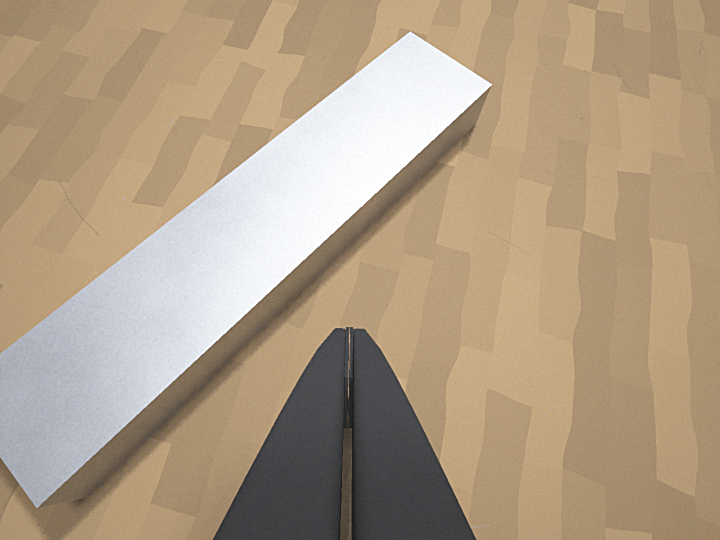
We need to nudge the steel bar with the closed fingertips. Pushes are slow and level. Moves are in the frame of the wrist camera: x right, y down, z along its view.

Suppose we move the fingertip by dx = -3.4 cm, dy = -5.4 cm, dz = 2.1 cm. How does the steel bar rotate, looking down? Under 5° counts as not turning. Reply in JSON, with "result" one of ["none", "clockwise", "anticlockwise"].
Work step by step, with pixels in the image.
The push goes from (349, 349) to (256, 185).
In the image, it goes mostly up.
The center of mass is at (274, 226). Projected to the push's height, it's at (271, 217).
The push's line passes through the center of mass.
Pushing up, through the center of mass, slides it with almost no turn.
Answer: {"result": "none"}

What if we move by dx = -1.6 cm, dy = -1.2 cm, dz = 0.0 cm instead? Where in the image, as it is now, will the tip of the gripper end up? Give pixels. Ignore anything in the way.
(296, 310)

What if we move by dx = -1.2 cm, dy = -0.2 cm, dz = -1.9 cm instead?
(301, 354)
